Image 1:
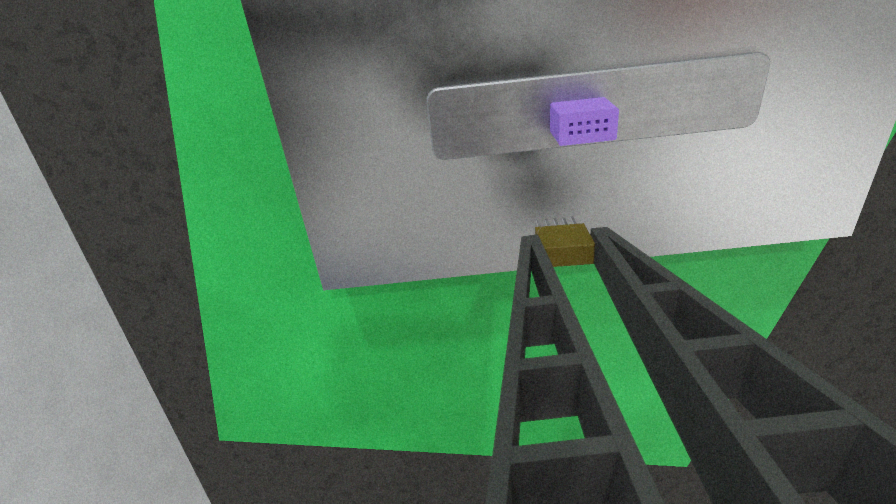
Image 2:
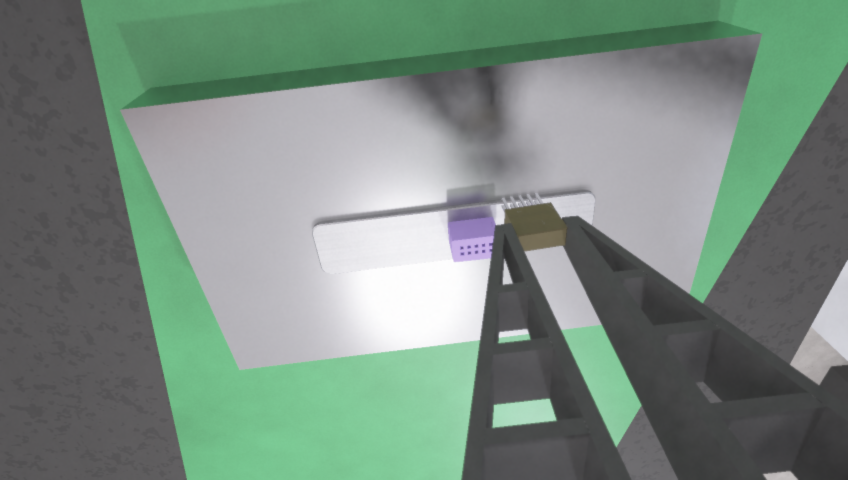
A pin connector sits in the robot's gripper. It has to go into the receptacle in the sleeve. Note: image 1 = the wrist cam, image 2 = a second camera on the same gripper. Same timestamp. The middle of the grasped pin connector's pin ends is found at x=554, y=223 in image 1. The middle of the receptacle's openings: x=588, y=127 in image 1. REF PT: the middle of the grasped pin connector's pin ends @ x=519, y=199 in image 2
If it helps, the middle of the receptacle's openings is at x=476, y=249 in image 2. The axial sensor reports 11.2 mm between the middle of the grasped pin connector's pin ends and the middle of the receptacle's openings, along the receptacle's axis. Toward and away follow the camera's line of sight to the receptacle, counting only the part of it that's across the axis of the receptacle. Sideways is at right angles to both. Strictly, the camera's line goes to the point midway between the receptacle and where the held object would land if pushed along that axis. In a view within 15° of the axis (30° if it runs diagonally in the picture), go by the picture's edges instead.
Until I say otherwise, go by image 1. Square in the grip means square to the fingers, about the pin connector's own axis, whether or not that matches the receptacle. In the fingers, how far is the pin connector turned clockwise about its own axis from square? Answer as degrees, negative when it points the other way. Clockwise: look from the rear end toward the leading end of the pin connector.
0
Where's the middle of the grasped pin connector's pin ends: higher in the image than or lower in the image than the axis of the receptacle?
Lower
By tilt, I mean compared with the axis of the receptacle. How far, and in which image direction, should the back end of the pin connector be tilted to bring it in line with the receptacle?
4° to the right
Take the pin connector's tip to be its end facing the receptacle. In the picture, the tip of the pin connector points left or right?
right
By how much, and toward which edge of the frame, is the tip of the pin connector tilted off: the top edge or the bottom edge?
3° toward the bottom edge
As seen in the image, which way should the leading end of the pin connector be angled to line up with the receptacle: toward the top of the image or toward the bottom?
top
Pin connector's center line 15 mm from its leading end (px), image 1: x=563, y=246
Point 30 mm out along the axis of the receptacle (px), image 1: x=623, y=165
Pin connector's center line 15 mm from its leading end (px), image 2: x=535, y=228
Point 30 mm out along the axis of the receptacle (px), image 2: x=493, y=306
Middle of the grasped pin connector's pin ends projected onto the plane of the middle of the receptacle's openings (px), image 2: x=510, y=183
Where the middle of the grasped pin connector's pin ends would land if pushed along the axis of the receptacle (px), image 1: x=546, y=206
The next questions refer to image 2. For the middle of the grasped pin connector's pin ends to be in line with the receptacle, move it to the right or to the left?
Left
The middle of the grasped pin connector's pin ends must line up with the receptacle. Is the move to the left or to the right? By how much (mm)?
Left, 18.5 mm
